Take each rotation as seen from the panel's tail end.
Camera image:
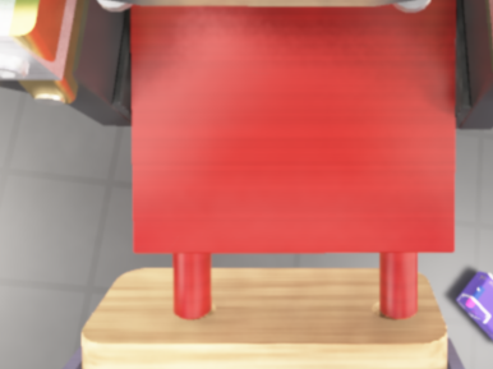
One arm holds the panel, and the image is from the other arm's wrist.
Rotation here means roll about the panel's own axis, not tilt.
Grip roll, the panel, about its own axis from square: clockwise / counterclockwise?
Counterclockwise
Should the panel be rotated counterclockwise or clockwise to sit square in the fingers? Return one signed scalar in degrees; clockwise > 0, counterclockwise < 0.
2
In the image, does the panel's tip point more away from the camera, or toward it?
Away
